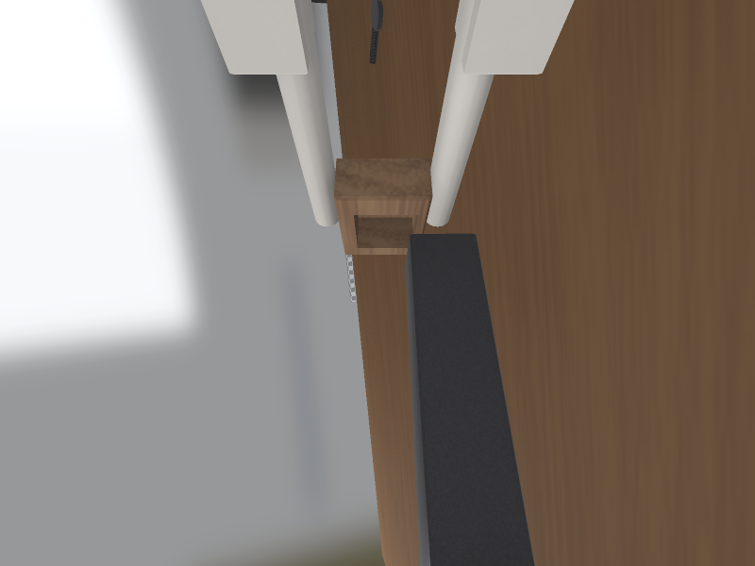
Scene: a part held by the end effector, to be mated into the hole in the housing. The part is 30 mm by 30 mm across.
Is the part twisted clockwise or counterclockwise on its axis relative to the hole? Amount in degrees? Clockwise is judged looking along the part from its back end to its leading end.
0 degrees

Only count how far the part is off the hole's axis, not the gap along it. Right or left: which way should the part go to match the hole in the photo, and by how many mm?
Left, 24.8 mm

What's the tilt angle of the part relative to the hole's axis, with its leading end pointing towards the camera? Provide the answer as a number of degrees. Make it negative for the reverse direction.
-4

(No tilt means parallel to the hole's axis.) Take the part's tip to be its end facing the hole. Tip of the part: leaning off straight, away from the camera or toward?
Away

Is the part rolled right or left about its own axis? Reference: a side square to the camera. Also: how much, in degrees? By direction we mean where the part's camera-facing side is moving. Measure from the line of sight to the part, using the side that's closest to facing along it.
13 degrees right
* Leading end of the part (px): [438, 252]
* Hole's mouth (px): [386, 232]
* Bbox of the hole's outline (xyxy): [353, 214, 420, 248]
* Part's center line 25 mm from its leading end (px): [443, 299]
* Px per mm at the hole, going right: 2.0
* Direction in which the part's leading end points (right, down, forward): [0.00, -0.89, 0.46]
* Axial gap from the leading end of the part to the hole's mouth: 11.7 mm
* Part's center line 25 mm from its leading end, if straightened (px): [442, 300]
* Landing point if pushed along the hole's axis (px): [436, 231]
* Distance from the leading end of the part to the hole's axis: 24.9 mm
